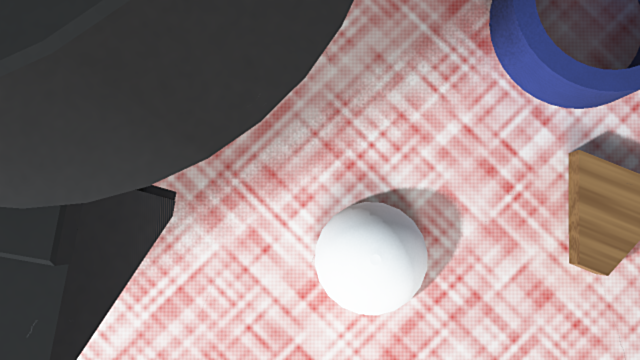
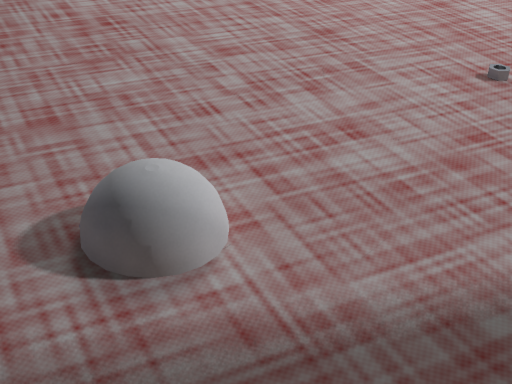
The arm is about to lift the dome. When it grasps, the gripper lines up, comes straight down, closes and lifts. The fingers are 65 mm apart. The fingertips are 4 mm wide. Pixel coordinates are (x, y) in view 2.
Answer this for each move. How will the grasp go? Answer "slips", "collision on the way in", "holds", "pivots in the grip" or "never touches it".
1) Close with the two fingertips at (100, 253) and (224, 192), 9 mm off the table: holds
